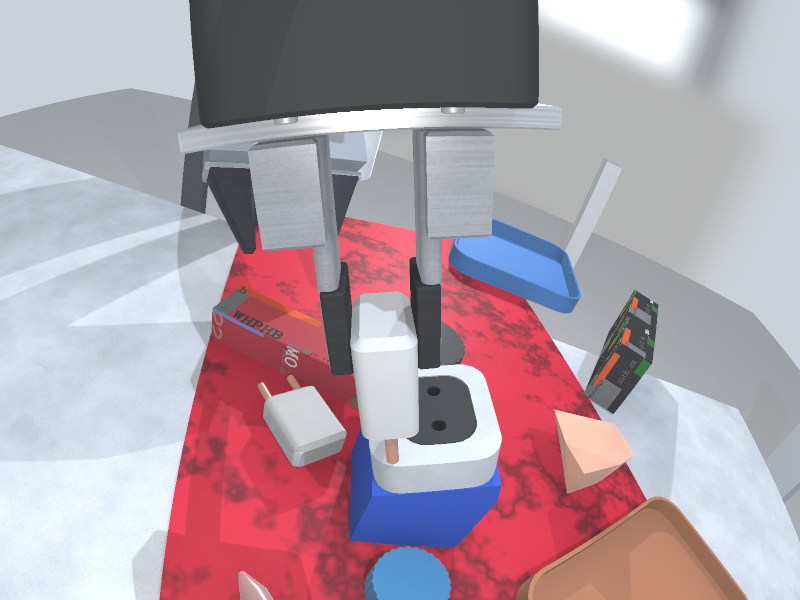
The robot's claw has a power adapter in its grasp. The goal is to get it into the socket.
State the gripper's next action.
Tilt the power adapter's rear end 5° towards the camera, pivoting on its tip. Shift the power adapter 17.5 mm right and 20.2 mm away from the camera. Then slide it straight in.
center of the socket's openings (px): (436, 407)
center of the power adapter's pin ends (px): (391, 441)
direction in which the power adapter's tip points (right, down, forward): [0.04, 0.88, 0.48]
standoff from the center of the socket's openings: 4.0 mm
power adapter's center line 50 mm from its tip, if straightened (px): (383, 335)
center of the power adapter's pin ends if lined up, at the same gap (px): (436, 400)
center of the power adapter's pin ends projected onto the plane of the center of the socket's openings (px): (391, 447)
